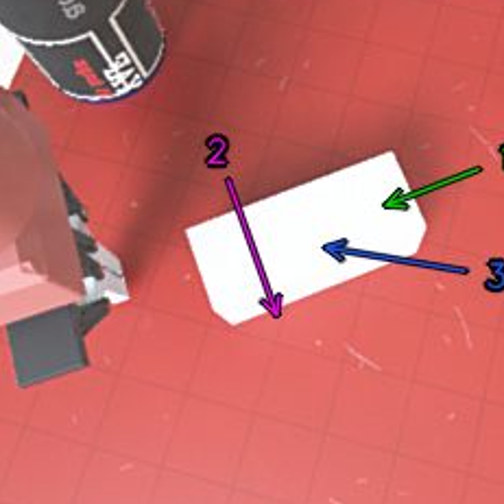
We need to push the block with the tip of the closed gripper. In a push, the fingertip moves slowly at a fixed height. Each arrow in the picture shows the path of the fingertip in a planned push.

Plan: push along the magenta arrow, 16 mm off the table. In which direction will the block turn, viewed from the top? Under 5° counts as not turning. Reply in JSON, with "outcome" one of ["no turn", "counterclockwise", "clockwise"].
{"outcome": "counterclockwise"}
